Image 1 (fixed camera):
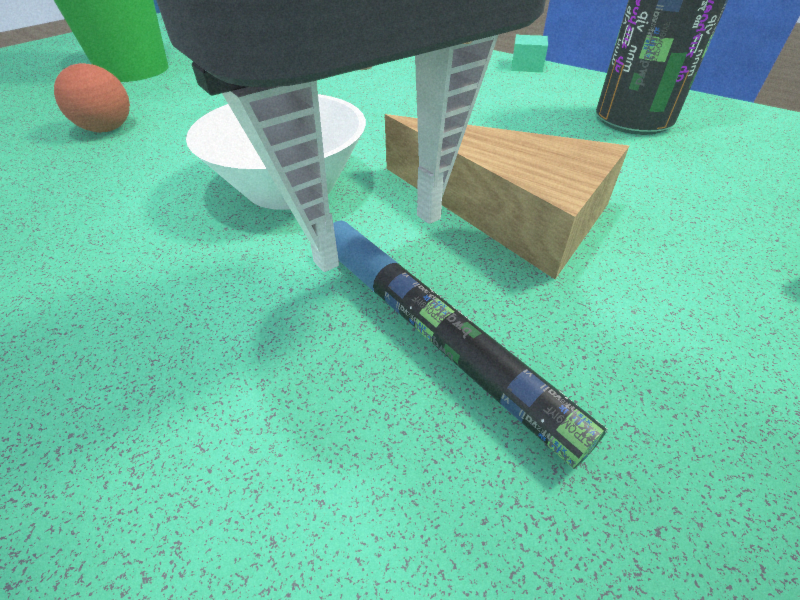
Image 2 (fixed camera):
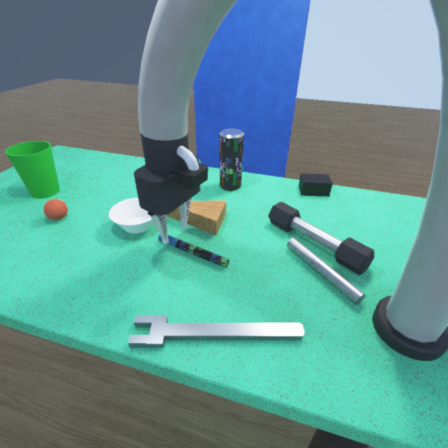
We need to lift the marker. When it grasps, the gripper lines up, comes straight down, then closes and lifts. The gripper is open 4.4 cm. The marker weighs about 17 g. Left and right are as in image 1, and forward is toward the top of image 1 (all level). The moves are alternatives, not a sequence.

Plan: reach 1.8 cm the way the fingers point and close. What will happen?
It's held firmly, and lifts cleanly.

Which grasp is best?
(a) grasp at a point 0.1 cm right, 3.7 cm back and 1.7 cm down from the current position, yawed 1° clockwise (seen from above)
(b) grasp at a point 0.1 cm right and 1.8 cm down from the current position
(b)

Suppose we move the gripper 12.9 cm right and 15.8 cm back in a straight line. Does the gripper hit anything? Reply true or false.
false

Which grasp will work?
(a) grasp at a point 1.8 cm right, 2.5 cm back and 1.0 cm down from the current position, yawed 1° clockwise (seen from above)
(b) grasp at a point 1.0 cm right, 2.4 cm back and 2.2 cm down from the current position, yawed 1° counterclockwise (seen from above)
(b)

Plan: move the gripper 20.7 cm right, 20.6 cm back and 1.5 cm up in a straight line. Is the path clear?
Yes

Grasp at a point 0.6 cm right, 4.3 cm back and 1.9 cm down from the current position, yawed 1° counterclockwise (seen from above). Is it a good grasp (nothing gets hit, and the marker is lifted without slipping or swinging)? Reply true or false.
false
